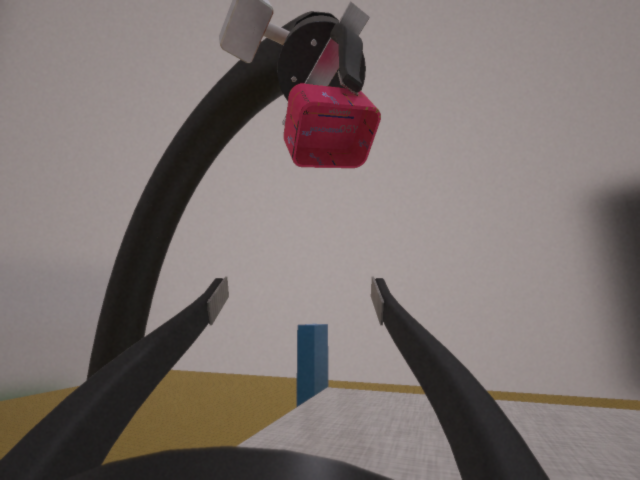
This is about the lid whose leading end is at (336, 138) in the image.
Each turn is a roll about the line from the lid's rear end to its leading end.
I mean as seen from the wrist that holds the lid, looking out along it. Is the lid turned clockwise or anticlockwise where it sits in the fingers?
Clockwise

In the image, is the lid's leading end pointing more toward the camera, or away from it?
Toward
